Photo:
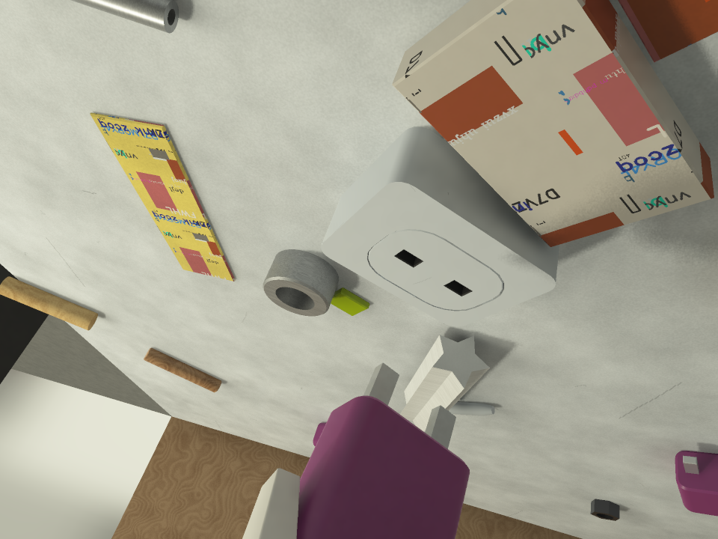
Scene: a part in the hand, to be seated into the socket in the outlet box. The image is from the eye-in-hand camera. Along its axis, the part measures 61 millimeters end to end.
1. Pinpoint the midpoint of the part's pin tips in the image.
(416, 391)
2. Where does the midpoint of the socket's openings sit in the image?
(433, 273)
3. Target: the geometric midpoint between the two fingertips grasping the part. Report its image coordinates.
(365, 514)
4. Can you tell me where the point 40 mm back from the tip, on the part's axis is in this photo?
(371, 522)
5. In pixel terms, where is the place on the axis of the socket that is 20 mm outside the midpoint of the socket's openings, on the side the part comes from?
(421, 322)
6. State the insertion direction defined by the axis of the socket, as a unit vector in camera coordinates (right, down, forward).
[0.28, -0.81, 0.52]
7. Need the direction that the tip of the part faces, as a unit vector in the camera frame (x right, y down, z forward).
[0.36, -0.64, 0.68]
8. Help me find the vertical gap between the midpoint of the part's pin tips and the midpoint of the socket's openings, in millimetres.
44.8 mm
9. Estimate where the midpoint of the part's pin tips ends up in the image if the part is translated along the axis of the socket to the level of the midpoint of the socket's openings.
(445, 269)
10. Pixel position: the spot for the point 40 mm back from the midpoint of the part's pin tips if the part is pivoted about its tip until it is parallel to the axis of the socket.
(382, 535)
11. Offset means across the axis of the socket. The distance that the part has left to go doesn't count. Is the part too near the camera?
Yes
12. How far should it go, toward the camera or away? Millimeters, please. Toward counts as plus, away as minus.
-4.2 mm
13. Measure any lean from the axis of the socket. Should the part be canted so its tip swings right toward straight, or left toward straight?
Left
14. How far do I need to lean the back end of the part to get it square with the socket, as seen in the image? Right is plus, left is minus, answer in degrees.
5°
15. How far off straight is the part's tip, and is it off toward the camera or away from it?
13°, away from the camera
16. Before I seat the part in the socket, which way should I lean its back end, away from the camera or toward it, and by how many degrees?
Away from the camera, by 13 degrees.
